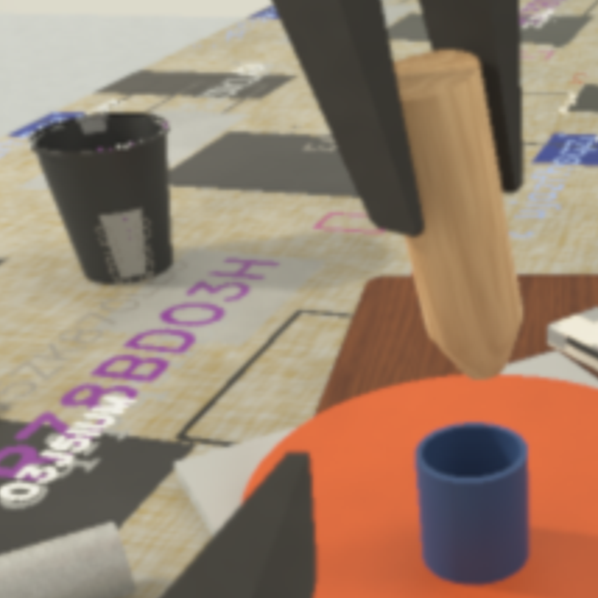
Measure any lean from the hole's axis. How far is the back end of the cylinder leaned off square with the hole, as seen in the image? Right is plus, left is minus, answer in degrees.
-8°

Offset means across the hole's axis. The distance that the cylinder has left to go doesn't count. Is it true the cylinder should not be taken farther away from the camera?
Yes

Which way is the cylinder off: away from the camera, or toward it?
away

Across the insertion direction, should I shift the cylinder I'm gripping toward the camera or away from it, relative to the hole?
I should shift it toward the camera.

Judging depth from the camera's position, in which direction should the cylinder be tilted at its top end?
Away from the camera's position

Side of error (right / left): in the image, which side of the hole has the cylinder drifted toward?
Right

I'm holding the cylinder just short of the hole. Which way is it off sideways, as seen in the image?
Right.

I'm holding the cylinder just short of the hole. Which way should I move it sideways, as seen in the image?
Left.
